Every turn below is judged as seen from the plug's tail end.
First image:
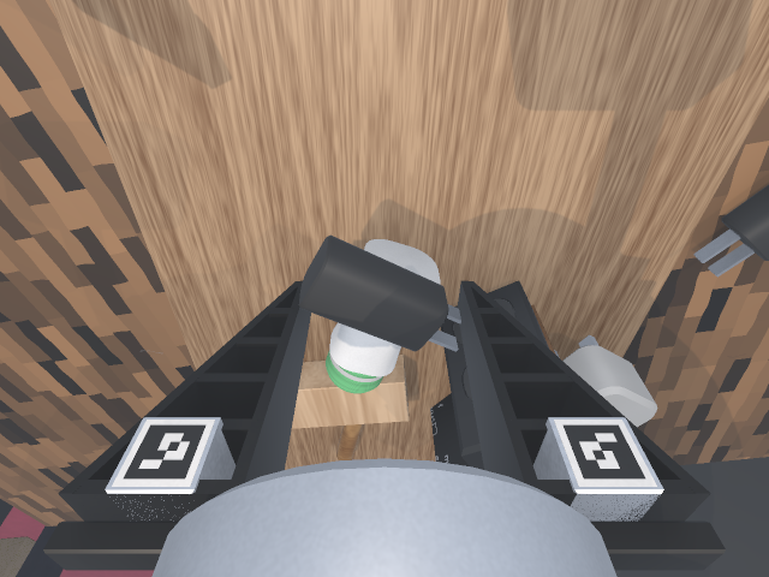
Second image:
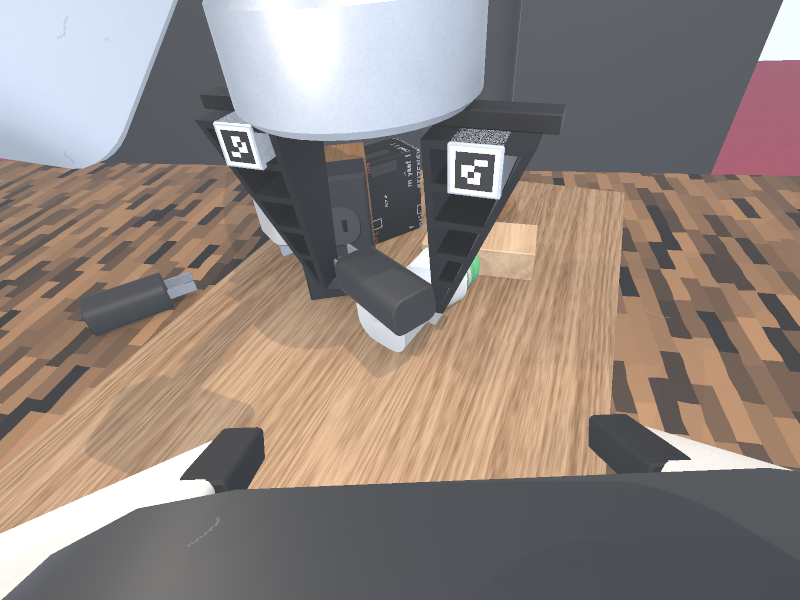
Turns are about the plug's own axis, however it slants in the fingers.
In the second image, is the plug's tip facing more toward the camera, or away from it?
away
